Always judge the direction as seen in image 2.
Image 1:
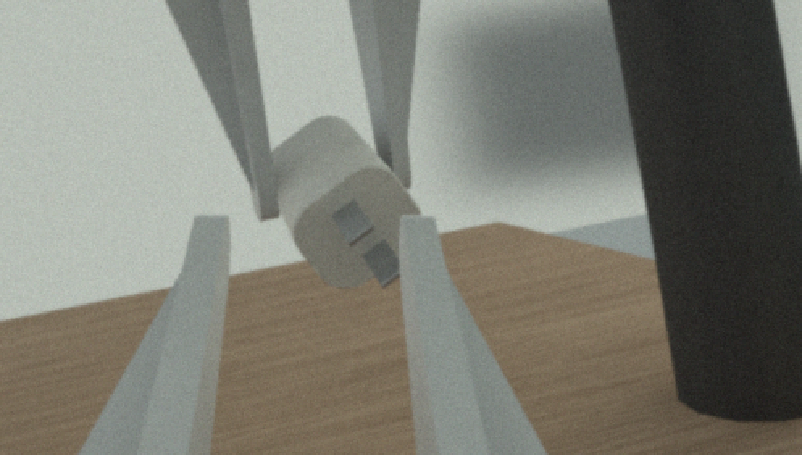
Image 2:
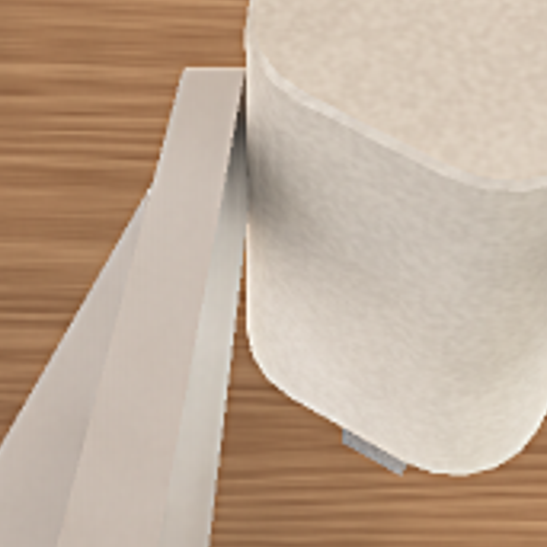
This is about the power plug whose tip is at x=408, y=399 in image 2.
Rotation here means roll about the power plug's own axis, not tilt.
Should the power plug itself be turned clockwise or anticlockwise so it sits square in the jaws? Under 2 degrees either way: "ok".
Anticlockwise
